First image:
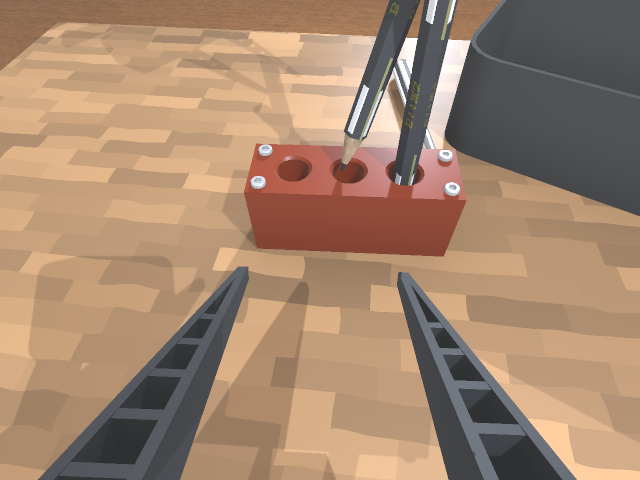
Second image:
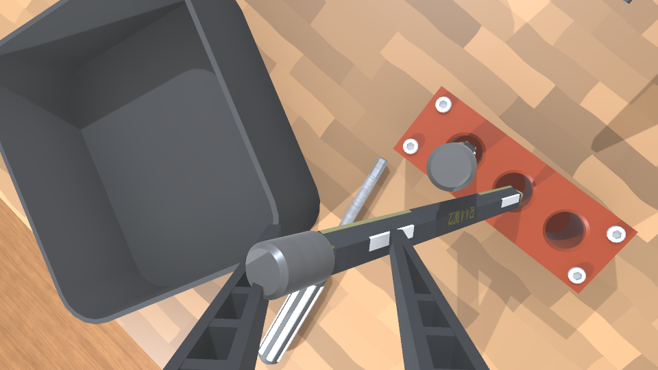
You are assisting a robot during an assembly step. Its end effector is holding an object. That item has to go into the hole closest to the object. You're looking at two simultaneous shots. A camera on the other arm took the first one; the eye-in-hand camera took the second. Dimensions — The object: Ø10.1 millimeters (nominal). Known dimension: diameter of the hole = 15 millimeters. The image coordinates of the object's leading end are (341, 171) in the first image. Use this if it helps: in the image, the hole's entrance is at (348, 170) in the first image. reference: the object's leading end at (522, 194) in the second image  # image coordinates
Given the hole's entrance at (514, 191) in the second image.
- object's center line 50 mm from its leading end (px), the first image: (384, 56)
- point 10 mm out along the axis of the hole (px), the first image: (349, 152)
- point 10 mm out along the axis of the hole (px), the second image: (515, 193)
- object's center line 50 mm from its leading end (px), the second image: (476, 207)
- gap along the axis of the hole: 0.3 mm
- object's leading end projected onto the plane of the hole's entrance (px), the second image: (522, 194)
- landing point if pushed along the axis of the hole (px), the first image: (341, 171)
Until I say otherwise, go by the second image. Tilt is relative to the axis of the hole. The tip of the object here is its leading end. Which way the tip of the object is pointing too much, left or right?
It points too much to the right.
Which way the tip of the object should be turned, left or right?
It should be turned to the left.
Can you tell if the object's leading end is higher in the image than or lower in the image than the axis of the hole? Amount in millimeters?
lower, 1.1 mm
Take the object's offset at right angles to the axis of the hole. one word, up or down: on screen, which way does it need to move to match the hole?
up
